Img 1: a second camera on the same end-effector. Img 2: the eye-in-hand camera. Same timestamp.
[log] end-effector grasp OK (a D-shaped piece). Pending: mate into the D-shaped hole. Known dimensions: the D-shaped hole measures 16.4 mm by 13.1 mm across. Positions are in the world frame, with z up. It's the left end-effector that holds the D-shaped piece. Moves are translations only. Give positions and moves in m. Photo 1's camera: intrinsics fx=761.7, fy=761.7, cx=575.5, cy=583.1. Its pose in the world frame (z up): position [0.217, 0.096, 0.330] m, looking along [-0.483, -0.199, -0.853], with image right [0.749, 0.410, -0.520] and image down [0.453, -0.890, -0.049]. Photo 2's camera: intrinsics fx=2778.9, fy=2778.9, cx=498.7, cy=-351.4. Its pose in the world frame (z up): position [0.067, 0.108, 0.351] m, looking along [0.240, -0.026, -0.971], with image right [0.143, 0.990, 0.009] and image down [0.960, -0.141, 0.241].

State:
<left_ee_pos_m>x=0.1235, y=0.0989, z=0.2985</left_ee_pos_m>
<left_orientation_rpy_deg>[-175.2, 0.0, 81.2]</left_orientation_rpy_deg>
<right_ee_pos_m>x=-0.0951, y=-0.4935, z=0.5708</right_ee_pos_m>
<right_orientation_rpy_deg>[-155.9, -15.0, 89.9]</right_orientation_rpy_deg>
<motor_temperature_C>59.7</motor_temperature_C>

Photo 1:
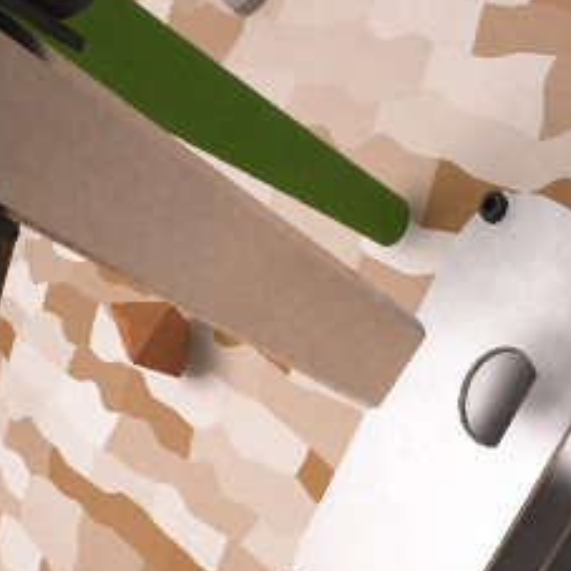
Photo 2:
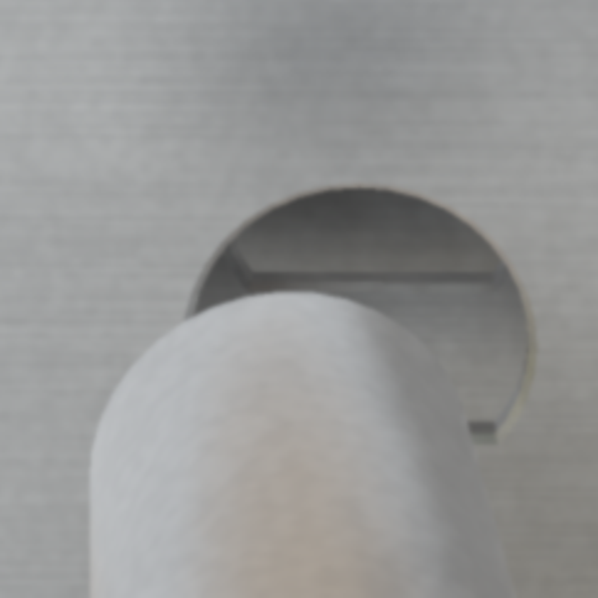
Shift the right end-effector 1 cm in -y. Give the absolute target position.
x=-0.0951, y=-0.5035, z=0.5708

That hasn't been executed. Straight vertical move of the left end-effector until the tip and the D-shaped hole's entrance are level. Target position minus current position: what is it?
x=0.0000, y=0.0000, z=-0.0202
